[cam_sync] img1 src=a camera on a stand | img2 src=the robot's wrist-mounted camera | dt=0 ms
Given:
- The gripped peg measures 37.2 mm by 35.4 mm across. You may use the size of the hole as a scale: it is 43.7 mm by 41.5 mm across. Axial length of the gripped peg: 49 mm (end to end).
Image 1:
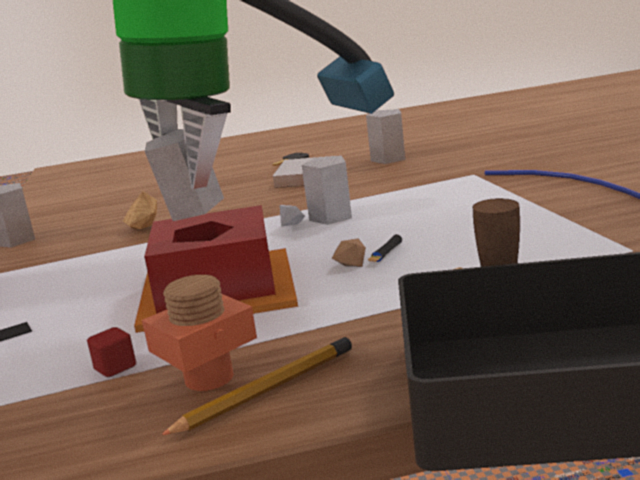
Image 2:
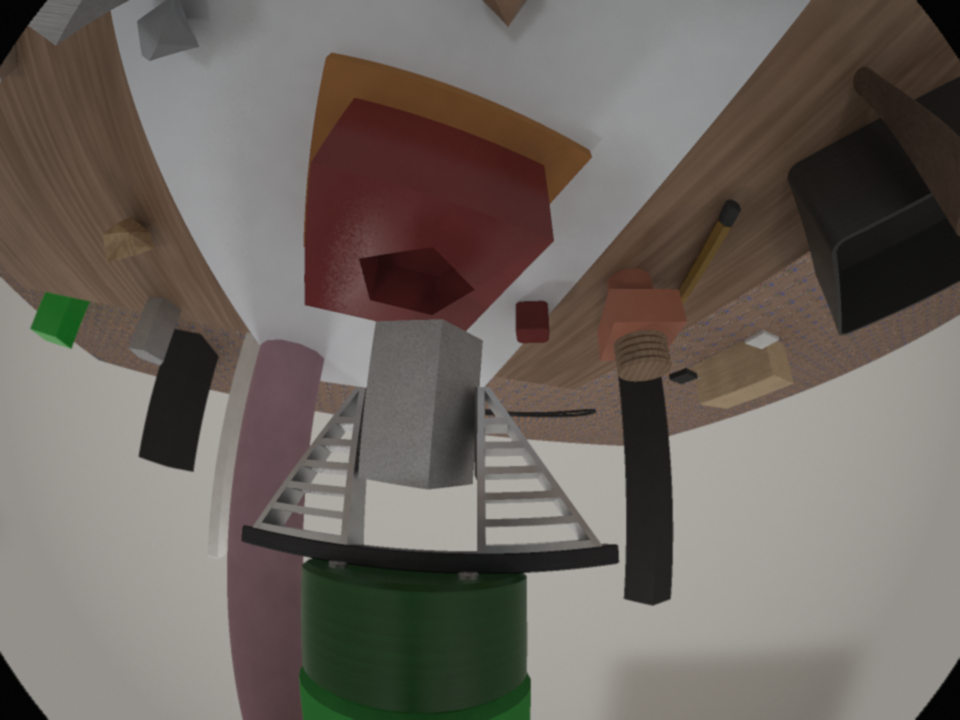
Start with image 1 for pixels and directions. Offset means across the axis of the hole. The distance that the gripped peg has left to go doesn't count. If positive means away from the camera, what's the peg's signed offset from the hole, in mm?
-7.5 mm
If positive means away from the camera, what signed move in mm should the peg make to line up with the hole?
+7.5 mm
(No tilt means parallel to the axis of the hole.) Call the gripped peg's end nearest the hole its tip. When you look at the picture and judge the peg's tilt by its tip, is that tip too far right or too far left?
The tip is too far right.
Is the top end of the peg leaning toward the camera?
Yes
